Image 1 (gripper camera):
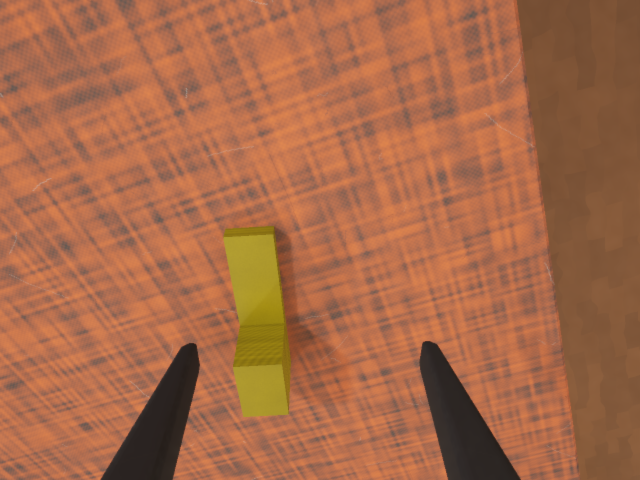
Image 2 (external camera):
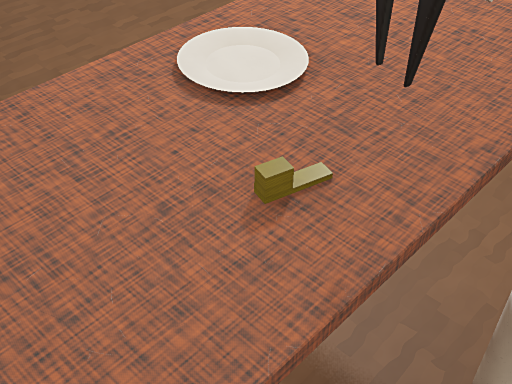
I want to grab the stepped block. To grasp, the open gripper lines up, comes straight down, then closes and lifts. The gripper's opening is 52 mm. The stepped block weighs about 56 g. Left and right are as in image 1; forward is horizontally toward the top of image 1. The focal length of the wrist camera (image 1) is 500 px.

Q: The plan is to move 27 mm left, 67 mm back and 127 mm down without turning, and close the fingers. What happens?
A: The fingers miss it, and close on air.
